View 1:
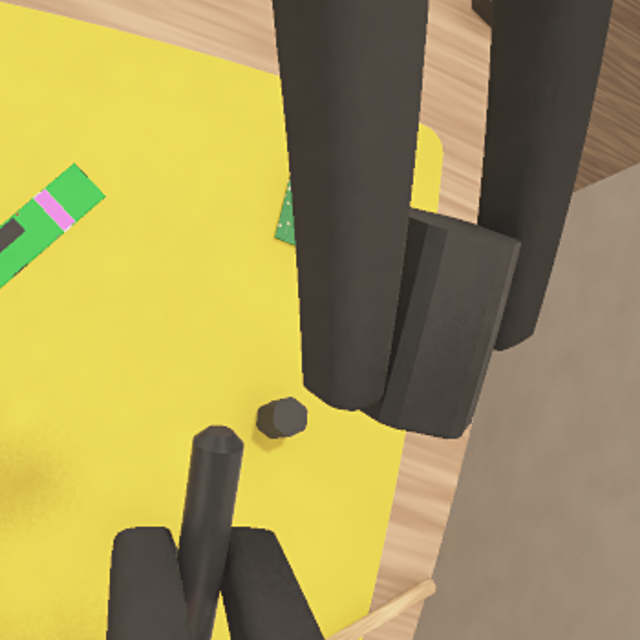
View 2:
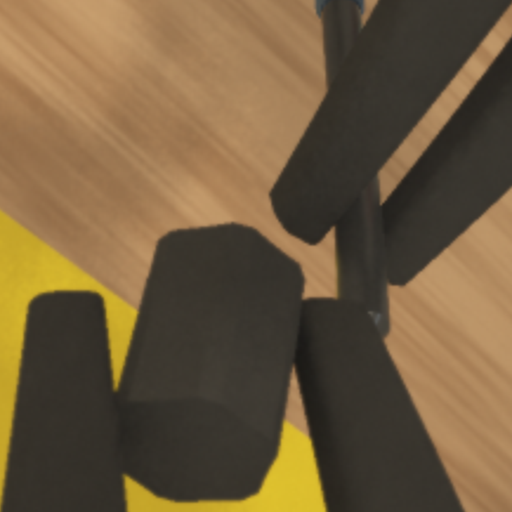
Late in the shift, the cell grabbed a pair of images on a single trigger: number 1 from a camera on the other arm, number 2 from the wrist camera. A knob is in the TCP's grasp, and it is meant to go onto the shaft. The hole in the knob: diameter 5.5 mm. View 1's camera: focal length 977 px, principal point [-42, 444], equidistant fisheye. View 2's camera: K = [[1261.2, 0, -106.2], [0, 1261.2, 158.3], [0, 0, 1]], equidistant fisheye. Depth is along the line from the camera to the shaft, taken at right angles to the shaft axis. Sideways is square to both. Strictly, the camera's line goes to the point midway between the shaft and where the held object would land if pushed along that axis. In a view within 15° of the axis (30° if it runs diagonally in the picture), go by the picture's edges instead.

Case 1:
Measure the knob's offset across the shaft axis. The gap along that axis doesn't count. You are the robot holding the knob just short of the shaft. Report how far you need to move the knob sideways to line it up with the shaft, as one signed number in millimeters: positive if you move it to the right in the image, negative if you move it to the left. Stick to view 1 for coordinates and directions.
-17.6 mm

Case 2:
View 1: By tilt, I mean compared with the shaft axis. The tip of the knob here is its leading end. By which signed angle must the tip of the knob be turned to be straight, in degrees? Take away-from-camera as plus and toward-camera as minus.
+4°

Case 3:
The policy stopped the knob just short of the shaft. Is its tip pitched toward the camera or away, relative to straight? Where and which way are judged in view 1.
Its tip is pitched toward the camera.

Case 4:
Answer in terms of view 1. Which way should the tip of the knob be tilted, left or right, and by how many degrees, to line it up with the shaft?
Right, 5 degrees

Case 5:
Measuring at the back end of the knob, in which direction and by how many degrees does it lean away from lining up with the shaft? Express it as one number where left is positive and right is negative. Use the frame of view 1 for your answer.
-5°

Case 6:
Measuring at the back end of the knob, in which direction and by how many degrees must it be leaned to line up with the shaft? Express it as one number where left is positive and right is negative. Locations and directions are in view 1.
+5°
